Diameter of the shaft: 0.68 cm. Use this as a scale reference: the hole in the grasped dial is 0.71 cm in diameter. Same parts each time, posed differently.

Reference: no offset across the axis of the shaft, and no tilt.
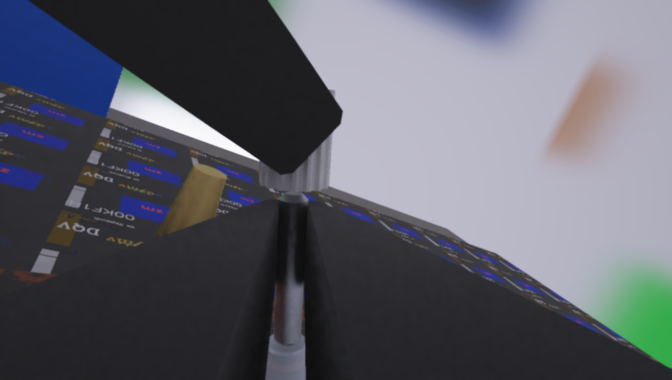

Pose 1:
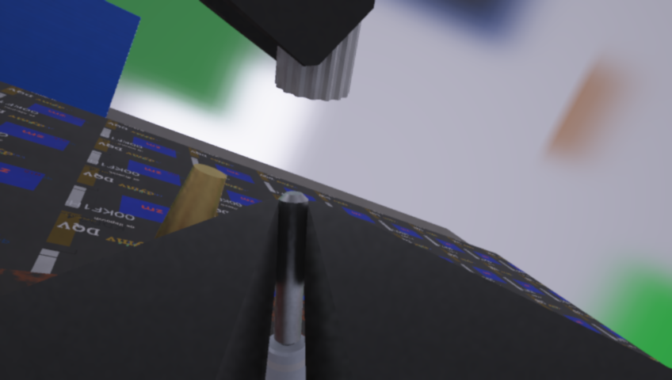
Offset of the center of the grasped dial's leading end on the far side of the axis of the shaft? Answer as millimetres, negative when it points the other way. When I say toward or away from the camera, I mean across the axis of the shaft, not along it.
-2

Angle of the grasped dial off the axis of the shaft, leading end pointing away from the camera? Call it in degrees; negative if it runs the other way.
+18
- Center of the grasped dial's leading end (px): (312, 88)
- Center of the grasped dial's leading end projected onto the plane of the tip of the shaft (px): (306, 196)

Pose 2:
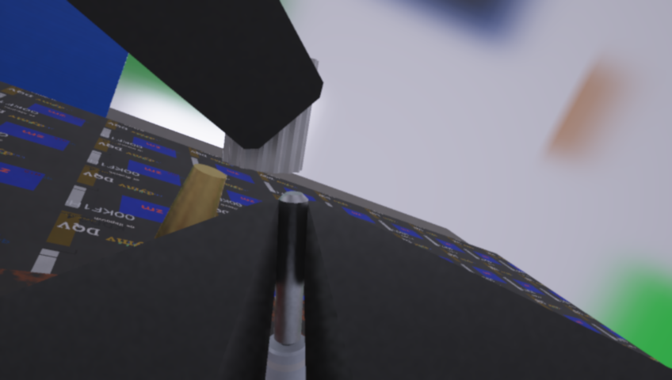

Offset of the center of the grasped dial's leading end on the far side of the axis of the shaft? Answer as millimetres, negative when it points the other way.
-10
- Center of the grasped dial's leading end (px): (262, 164)
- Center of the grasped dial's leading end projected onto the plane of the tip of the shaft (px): (261, 203)

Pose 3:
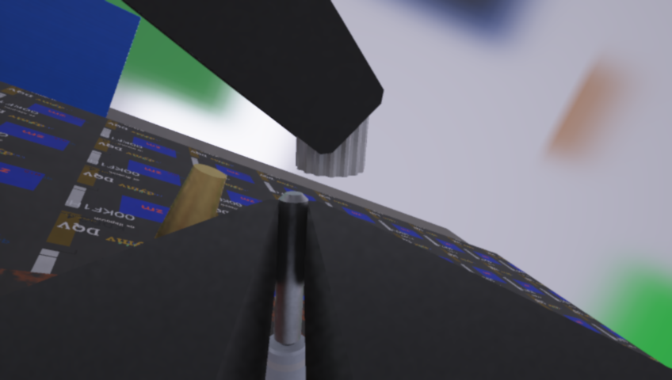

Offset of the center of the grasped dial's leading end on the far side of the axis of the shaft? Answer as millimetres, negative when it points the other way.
+1

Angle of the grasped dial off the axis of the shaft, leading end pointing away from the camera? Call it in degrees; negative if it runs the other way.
+7
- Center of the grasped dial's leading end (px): (330, 167)
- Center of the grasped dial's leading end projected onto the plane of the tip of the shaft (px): (328, 193)

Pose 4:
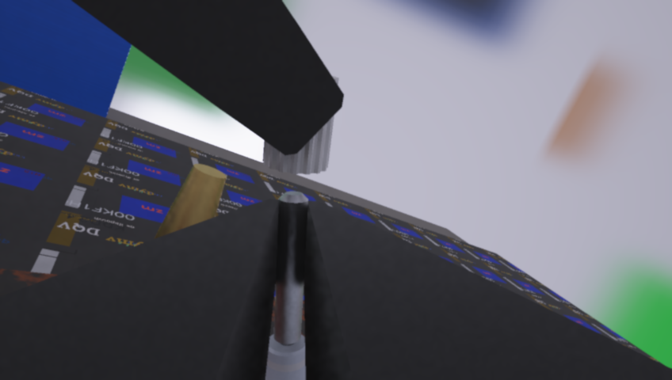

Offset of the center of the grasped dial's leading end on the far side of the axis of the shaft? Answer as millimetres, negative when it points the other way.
+7

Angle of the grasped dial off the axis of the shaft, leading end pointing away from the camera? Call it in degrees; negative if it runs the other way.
+7
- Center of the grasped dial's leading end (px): (295, 164)
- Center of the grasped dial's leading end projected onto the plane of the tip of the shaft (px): (294, 186)

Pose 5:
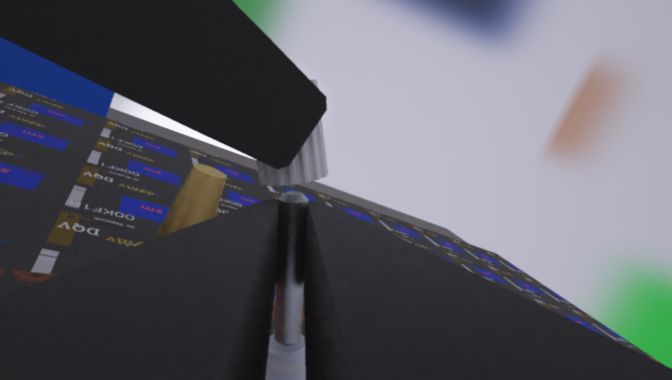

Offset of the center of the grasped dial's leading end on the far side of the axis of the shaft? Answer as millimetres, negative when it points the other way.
+2

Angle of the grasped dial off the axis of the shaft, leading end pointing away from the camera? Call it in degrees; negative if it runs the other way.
-2
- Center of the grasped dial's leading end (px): (294, 178)
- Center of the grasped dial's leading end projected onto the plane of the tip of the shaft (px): (293, 191)

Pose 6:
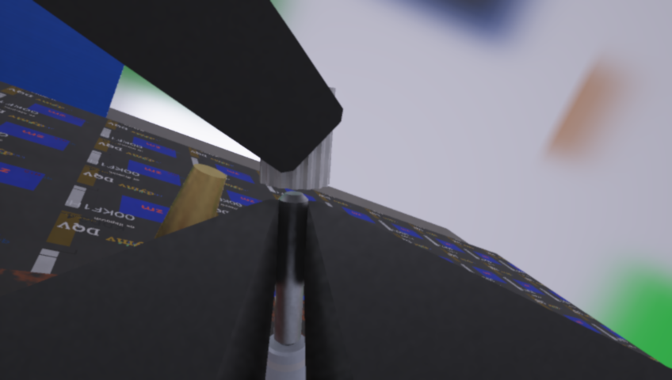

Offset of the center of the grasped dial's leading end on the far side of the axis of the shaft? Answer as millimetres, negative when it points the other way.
0

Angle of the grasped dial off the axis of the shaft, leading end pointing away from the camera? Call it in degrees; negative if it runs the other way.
0
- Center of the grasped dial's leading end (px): (294, 182)
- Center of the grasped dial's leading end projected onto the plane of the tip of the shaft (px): (294, 193)
